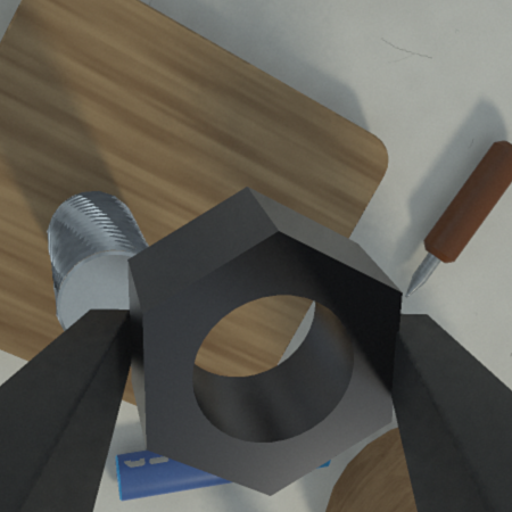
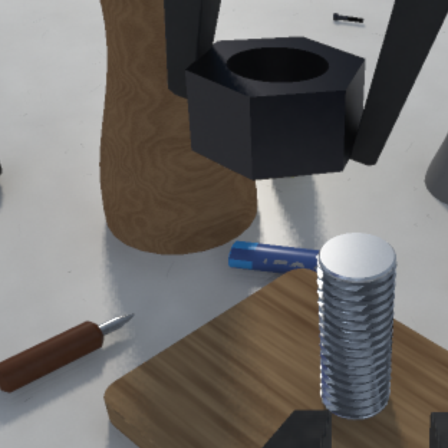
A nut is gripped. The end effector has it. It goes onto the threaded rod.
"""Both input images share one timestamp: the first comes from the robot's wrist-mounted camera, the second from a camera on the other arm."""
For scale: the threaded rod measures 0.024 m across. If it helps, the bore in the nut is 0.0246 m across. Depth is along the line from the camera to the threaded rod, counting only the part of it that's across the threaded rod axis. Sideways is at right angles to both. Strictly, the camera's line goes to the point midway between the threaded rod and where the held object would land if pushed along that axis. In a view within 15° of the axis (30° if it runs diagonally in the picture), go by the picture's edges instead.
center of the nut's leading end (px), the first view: [244, 312]
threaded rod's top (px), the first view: [114, 305]
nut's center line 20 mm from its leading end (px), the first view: [273, 369]
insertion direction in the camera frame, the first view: [-0.23, -0.25, 0.94]
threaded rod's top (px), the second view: [357, 254]
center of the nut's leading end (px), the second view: [279, 143]
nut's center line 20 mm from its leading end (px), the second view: [278, 65]
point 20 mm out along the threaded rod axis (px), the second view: [358, 196]
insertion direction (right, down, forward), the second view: [-0.02, 0.73, 0.69]
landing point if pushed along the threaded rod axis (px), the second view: [286, 267]
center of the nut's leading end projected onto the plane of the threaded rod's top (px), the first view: [200, 249]
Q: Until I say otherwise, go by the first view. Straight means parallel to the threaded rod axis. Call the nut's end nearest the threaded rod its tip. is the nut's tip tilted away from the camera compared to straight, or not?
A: no
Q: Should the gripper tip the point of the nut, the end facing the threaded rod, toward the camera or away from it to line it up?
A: Away from it
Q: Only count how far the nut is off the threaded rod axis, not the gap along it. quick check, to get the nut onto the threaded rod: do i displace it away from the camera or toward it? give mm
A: away from the camera, 3.0 mm
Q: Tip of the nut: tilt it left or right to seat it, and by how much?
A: Left by 2.8°
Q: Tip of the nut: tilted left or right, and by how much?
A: Right by 2.8°
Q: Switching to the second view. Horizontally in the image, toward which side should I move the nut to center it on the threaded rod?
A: The right.
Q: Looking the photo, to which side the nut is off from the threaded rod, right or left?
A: Left
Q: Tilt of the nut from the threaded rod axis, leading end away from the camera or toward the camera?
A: toward
